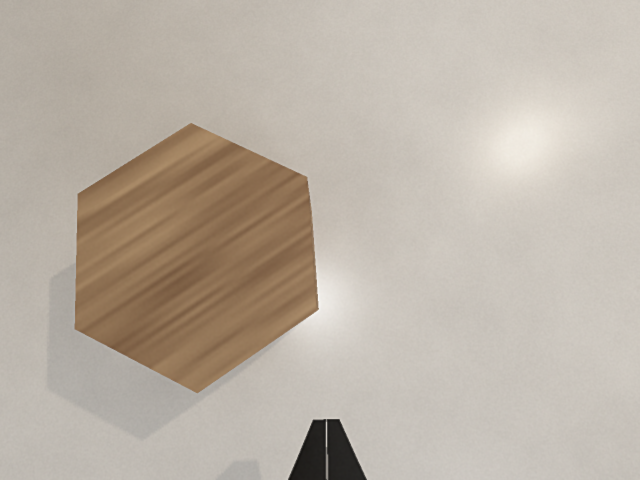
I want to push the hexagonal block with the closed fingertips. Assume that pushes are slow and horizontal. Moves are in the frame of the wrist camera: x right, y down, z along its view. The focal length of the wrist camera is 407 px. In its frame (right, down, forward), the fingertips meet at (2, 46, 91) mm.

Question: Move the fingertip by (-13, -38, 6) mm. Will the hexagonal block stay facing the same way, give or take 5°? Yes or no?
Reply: No

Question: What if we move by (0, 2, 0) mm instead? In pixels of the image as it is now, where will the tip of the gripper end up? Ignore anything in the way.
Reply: (326, 454)
